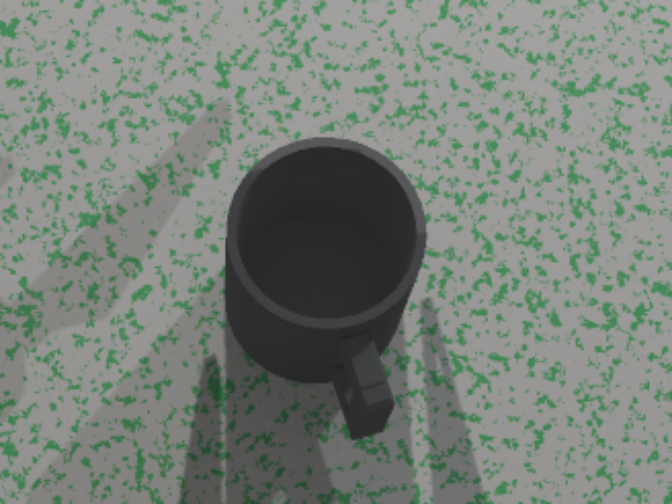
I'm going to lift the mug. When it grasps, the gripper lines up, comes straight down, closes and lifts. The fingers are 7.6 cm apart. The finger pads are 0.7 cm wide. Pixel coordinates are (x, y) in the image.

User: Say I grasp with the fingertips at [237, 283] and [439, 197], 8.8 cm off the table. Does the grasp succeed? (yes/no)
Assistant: no
